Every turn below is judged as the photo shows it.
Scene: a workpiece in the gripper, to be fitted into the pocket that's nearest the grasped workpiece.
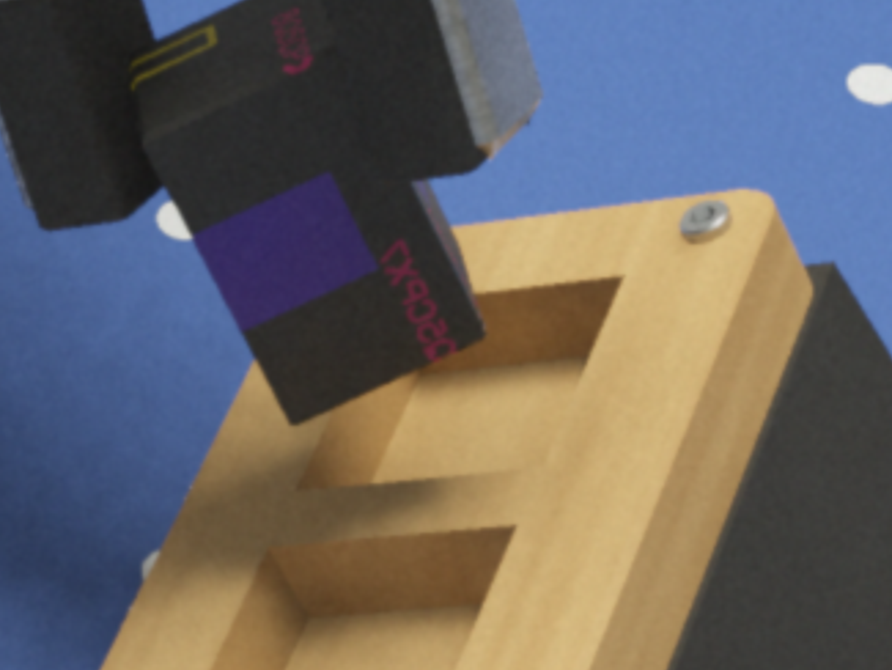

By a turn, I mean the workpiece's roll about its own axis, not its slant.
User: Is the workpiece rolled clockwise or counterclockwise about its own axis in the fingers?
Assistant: counterclockwise
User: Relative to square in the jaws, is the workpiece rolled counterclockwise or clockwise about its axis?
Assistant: counterclockwise
